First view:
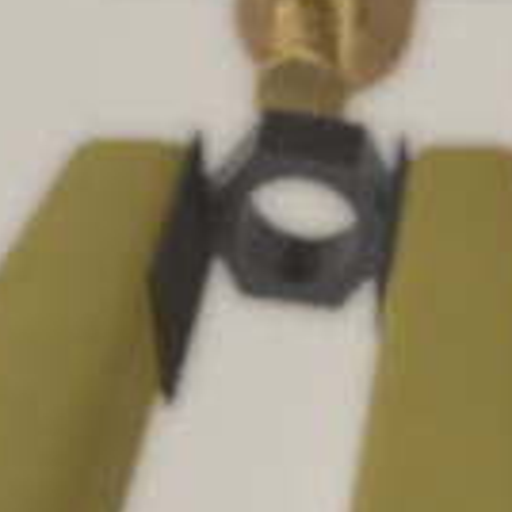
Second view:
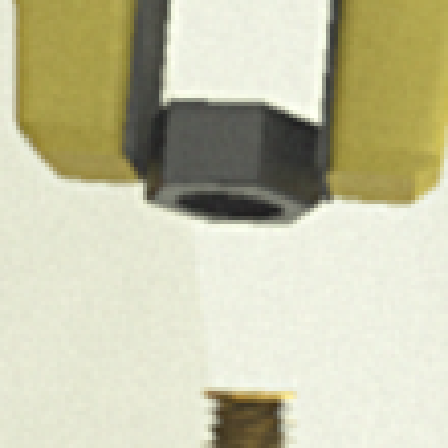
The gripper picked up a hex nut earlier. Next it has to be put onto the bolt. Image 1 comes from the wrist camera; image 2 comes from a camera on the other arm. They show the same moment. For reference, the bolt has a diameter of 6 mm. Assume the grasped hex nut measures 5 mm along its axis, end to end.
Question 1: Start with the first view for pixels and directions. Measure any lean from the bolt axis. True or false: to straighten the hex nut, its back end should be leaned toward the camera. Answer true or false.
true
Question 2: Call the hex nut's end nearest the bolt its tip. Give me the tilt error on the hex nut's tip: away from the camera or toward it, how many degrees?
Toward the camera, 9.2°
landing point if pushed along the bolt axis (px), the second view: (224, 388)
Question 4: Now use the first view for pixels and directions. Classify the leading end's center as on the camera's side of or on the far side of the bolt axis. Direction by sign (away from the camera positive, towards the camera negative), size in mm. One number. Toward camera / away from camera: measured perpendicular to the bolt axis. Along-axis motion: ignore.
+1
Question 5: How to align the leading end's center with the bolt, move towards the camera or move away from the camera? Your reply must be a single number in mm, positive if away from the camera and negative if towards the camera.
-1
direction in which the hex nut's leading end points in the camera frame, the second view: [-0.07, 0.99, -0.12]
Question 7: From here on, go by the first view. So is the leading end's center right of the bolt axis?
yes
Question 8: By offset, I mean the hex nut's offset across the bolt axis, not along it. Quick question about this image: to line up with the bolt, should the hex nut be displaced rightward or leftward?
It should be displaced leftward.
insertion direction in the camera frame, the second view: [-0.04, 1.00, 0.04]
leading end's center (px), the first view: (309, 185)
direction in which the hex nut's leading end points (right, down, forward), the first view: [0.00, -0.54, 0.84]
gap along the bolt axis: 11 mm
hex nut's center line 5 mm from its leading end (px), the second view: (237, 125)
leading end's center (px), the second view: (230, 206)
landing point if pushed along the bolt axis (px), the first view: (326, 117)
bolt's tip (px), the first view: (298, 100)
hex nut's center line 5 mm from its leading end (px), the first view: (297, 232)
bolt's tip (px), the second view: (249, 389)
